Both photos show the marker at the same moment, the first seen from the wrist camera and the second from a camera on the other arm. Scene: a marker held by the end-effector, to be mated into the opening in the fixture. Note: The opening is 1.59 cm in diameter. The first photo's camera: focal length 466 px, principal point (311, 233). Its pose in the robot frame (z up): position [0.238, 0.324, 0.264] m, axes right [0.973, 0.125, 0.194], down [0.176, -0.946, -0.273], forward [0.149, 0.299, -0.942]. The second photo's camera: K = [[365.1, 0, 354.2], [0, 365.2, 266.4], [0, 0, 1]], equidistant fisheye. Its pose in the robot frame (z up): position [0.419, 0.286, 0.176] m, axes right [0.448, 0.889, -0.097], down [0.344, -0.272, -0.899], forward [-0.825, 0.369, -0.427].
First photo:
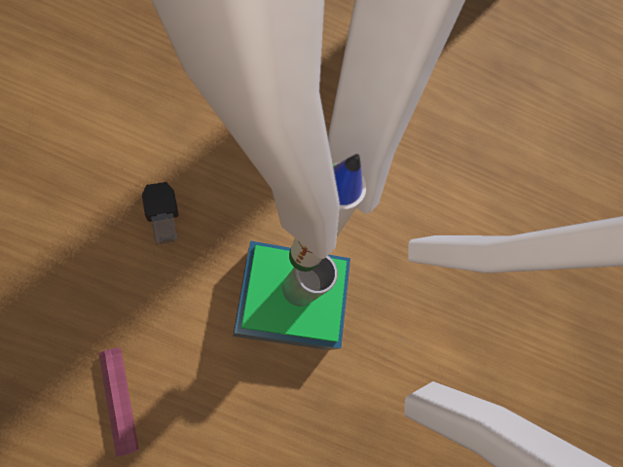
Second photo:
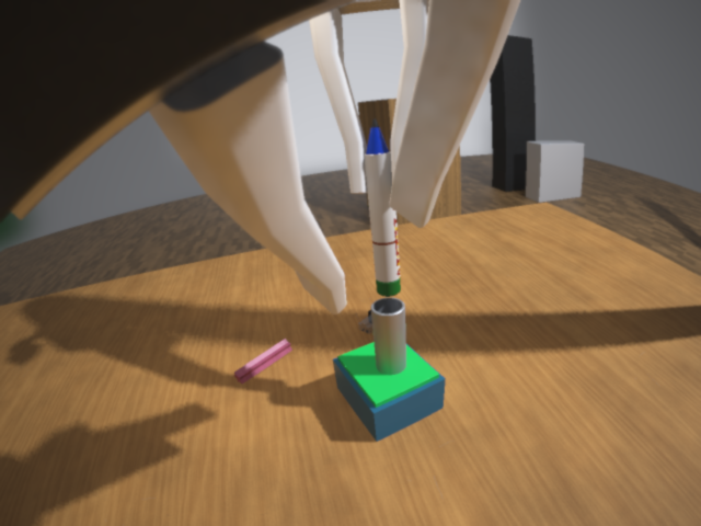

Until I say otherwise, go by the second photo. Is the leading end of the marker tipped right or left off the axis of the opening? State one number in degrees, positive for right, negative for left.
0

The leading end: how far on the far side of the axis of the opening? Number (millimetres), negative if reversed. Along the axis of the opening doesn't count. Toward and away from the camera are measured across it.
8

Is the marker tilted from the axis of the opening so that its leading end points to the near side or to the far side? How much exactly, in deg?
3° to the near side

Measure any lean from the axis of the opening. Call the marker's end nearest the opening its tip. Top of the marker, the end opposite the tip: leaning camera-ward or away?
Away
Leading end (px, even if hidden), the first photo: (304, 256)
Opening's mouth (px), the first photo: (317, 272)
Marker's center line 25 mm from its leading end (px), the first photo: (313, 239)
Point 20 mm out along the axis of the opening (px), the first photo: (327, 262)
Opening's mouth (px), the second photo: (387, 305)
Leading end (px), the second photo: (388, 292)
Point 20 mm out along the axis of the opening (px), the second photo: (385, 272)
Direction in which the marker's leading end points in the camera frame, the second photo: [0.10, 0.92, 0.38]
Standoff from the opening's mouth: 4 mm
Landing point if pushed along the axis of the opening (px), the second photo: (389, 297)
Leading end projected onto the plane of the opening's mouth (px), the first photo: (303, 258)
